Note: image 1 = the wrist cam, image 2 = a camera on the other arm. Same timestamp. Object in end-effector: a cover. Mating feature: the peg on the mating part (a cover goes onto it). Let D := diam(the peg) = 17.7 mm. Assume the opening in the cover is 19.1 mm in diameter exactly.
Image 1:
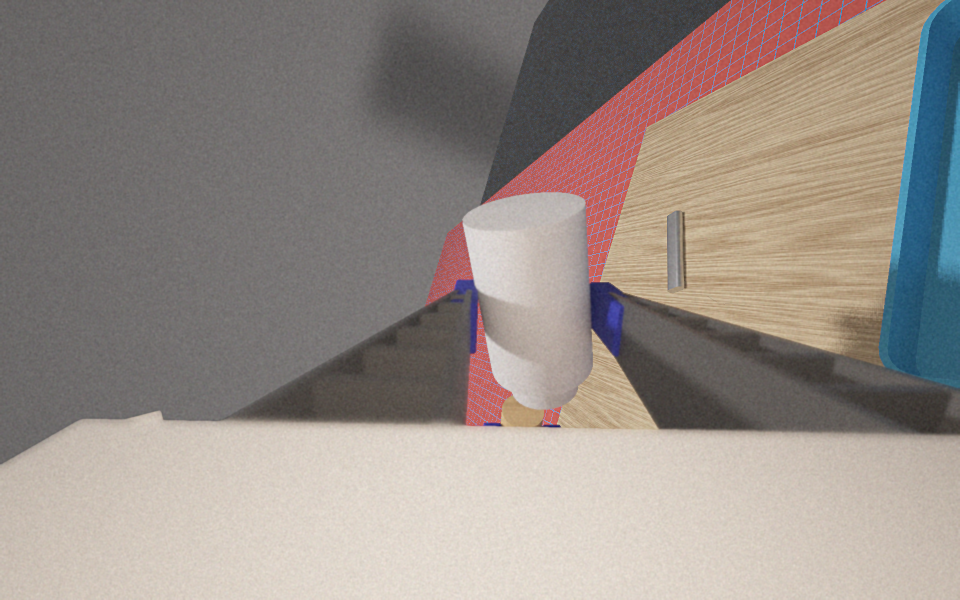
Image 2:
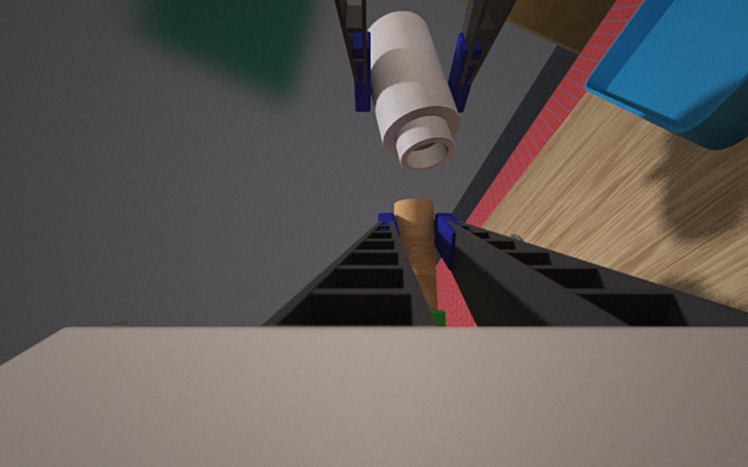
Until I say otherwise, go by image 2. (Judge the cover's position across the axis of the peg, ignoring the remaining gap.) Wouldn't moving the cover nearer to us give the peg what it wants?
No
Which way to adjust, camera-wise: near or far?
Far.
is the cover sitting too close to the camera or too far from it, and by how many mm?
too close to the camera, 4 mm
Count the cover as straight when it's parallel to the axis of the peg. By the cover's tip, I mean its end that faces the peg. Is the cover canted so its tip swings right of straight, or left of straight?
Right
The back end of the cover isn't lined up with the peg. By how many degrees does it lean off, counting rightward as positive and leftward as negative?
-12°
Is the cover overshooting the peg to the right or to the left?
right
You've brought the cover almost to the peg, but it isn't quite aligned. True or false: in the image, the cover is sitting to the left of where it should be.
False
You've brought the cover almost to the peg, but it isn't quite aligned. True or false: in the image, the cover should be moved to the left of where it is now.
True
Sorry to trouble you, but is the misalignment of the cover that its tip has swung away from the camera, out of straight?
No
